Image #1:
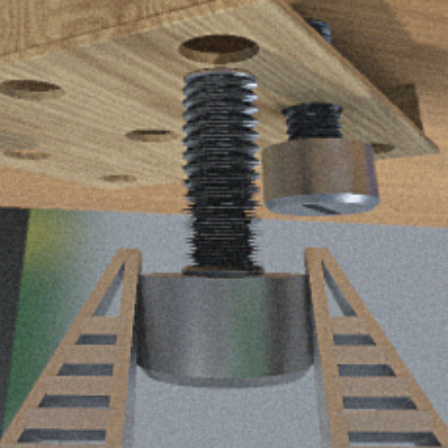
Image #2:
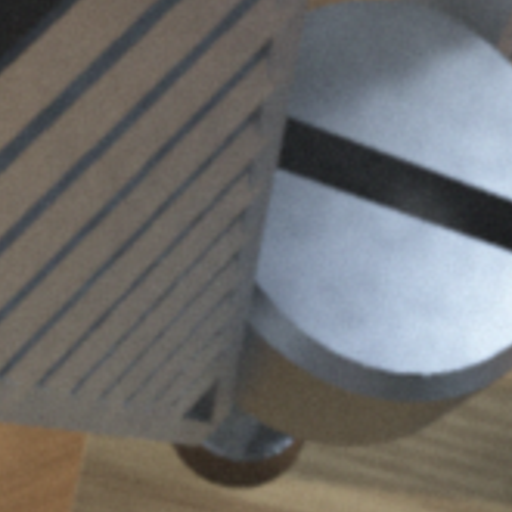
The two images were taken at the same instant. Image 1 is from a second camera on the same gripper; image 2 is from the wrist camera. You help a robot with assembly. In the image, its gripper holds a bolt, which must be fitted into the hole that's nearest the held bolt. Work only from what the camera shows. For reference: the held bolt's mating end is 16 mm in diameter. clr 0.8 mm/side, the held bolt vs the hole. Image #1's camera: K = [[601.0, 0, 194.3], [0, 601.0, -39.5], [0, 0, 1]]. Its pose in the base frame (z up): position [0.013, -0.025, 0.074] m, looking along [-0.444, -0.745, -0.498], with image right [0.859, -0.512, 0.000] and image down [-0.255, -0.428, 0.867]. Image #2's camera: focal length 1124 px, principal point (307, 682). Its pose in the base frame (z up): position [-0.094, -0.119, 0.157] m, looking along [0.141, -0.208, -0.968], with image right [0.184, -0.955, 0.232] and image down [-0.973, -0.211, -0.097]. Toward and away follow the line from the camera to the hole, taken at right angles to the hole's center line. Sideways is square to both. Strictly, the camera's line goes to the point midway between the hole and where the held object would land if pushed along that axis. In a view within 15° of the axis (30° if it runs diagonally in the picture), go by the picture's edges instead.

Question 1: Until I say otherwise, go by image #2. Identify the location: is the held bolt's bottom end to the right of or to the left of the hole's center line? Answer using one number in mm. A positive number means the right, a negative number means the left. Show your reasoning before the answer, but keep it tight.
Tip at (239, 395), hole at (236, 418)
Gap along the axis ≈ 6.4 mm
Pushed straight in, it lands at (230, 413)
Its miss has a component of 7.6 px to the left
Scale that way ≈ 8.36 px/mm
Offset = 7.6 / 8.36 = 0.9 mm
Answer: -0.9

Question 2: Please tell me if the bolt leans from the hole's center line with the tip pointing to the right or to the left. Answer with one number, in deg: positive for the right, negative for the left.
-4

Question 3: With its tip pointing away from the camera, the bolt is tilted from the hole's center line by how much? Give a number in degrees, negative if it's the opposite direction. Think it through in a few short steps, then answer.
If it were straight, the bolt would be seen about 22° from end-on
It's seen about 21° from end-on
Its back end leans 22 - 21 = 1° nearer to the camera, so its tip points further from the camera
Answer: +1
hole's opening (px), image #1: (218, 50)
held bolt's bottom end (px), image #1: (219, 76)
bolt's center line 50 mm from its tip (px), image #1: (224, 361)
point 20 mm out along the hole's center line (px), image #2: (269, 356)
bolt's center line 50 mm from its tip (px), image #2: (394, 196)
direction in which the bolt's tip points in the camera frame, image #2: [-0.28, 0.05, 0.96]
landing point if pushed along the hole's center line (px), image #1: (218, 48)

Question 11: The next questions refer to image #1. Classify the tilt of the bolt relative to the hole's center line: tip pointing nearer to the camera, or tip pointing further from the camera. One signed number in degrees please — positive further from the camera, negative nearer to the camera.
-4

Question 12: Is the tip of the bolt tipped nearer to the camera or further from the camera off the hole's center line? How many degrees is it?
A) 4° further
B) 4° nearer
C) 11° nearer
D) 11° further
B
